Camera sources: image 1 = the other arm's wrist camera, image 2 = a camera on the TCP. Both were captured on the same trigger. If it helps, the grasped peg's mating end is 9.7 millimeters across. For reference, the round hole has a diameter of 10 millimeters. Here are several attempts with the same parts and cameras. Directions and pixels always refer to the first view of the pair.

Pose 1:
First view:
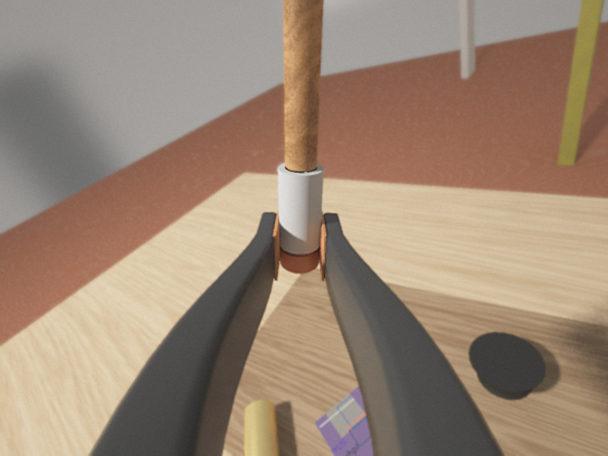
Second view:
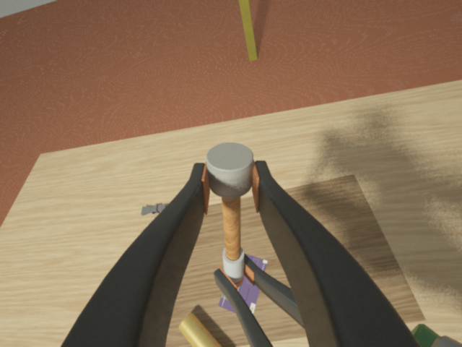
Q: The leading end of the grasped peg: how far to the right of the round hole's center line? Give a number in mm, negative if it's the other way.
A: 0.0
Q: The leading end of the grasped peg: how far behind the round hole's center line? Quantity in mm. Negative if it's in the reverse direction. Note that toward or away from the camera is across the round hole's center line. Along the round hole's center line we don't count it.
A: 0.0

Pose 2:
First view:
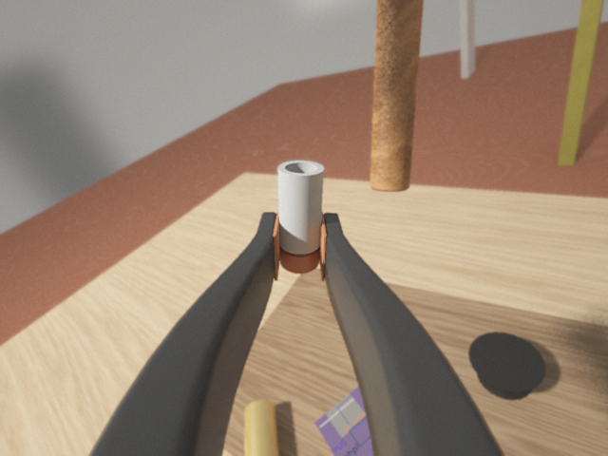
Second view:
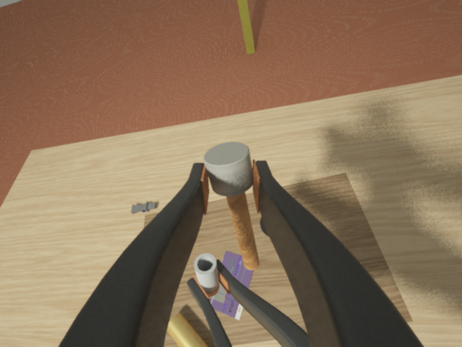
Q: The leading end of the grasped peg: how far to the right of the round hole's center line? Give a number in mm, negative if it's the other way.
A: +24.7
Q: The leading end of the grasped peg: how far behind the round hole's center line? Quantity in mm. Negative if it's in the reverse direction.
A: -15.4

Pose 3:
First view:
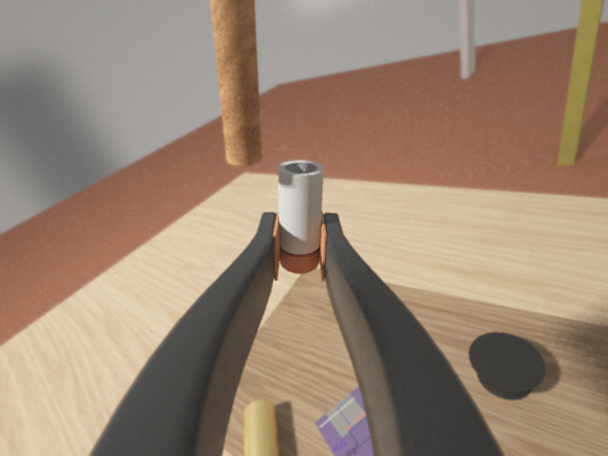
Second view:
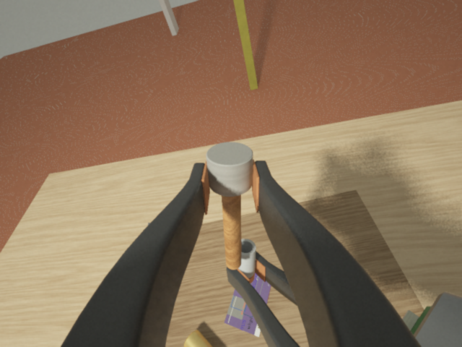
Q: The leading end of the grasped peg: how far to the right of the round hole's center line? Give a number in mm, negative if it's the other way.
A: -16.3
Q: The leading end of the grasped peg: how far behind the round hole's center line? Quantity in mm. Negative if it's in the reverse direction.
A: -5.6

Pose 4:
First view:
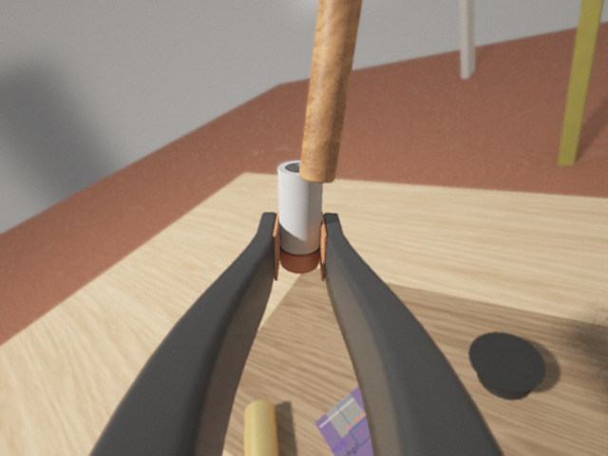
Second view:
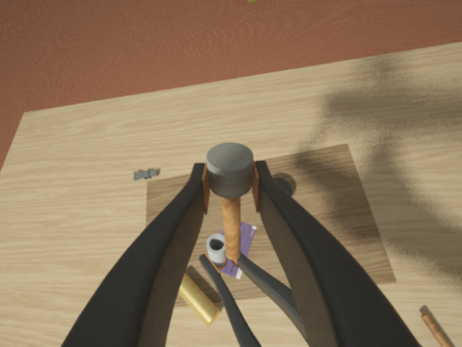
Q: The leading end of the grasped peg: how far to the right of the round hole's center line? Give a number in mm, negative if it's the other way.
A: +4.6
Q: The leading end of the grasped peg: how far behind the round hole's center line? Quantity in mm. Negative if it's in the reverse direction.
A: -12.4

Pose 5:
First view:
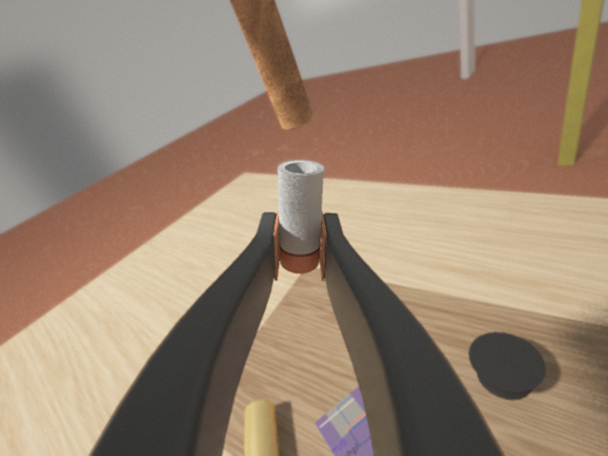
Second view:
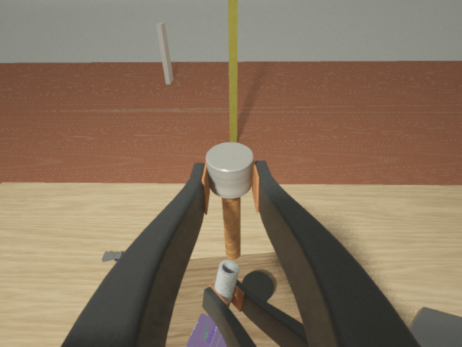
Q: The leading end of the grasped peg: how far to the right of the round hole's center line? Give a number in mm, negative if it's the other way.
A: -0.9
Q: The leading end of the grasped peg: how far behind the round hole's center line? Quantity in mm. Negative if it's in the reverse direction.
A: -1.3

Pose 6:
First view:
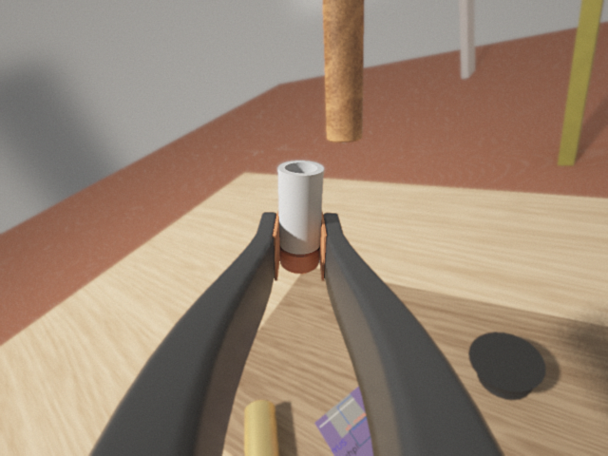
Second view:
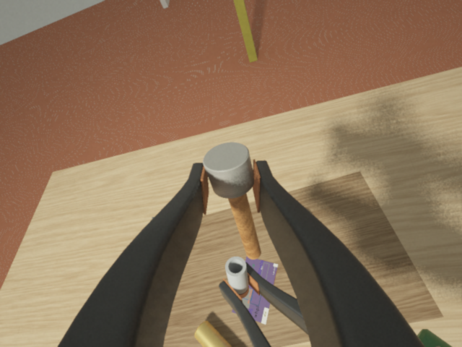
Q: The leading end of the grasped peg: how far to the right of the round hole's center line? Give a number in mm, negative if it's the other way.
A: +12.1
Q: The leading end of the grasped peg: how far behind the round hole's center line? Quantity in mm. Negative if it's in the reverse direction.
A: -4.8
